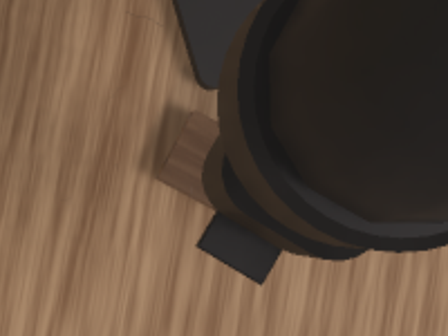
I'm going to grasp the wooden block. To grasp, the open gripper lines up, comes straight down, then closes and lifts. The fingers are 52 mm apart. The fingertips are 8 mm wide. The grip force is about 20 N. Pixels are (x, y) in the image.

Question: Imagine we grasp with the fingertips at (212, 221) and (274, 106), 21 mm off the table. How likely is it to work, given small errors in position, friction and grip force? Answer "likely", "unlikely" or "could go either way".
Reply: could go either way
